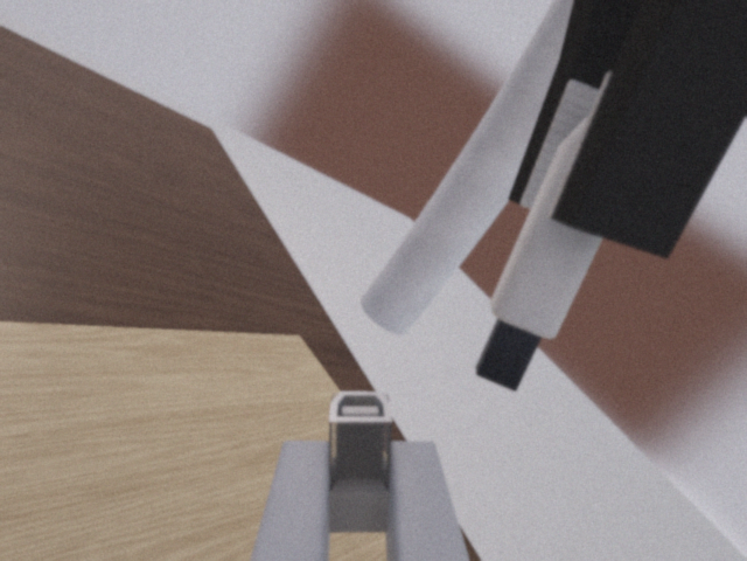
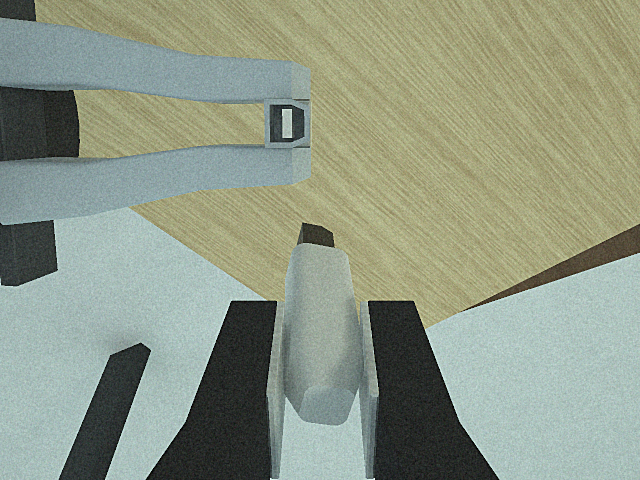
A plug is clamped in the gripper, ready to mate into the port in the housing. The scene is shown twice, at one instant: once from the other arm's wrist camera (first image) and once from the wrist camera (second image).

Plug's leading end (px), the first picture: (494,377)
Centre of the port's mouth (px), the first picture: (360,405)
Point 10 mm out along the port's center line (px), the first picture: (361,355)
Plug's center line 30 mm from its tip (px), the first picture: (560,232)
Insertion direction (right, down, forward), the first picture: [-0.03, 0.96, 0.29]
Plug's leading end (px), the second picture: (314,239)
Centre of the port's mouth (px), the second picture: (287,123)
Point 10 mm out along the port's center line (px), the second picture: (284,123)
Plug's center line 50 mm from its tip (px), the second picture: (326,405)
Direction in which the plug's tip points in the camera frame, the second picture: [-0.05, -0.50, 0.87]
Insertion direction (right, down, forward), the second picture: [0.00, -0.19, 0.98]
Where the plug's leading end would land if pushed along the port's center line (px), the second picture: (314,237)
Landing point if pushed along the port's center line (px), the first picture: (492,390)
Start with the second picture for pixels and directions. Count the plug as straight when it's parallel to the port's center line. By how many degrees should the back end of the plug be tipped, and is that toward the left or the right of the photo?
3°, toward the left.
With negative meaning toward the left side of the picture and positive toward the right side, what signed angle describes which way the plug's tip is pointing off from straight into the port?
-3°
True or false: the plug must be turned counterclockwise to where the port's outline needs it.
True
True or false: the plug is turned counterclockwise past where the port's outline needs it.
False
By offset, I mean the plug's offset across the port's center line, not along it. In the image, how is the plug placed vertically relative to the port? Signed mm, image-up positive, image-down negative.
-25.9 mm
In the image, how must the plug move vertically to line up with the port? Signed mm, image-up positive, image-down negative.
+25.9 mm
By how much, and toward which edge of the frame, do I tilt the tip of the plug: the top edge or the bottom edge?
19° toward the bottom edge
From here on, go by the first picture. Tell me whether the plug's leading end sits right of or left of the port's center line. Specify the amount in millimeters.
Right, 24.5 mm
